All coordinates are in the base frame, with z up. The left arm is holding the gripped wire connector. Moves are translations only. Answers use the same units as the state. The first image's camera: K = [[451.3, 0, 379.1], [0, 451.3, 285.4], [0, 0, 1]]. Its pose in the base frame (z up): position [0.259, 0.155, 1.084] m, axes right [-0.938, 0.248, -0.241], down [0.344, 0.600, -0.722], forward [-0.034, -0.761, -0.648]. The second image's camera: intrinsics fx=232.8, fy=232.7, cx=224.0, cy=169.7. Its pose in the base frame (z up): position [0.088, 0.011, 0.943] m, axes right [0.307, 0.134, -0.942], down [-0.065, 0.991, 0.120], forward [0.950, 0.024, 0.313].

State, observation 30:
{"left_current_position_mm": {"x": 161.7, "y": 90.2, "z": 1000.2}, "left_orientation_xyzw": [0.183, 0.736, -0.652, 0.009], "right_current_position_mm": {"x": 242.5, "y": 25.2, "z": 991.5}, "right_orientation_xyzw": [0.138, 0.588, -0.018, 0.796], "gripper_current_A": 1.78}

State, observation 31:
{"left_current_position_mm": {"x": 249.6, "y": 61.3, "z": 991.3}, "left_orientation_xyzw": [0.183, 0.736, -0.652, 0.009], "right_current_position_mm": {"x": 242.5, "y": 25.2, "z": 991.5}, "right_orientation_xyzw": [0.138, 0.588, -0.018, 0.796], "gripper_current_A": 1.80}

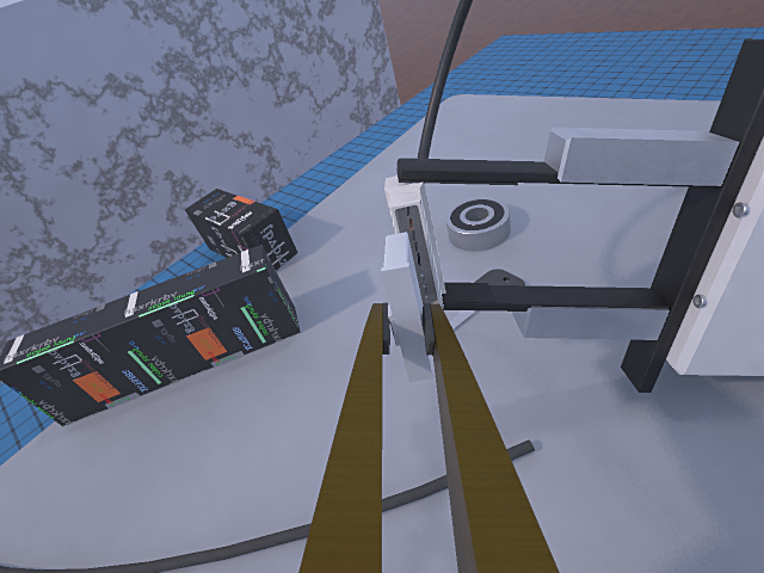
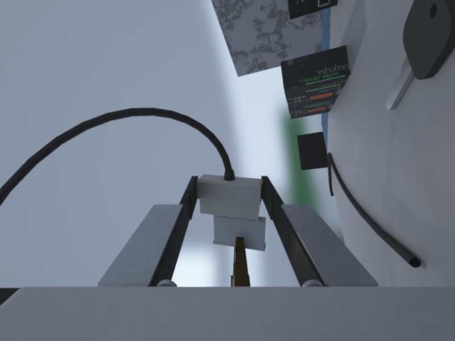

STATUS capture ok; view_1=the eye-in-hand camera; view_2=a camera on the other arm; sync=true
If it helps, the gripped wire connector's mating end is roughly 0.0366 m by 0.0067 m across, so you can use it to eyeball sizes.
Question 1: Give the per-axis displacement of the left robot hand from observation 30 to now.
{"x": 87.9, "y": -28.9, "z": -8.9}
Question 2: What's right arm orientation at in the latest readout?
[0.138, 0.588, -0.018, 0.796]
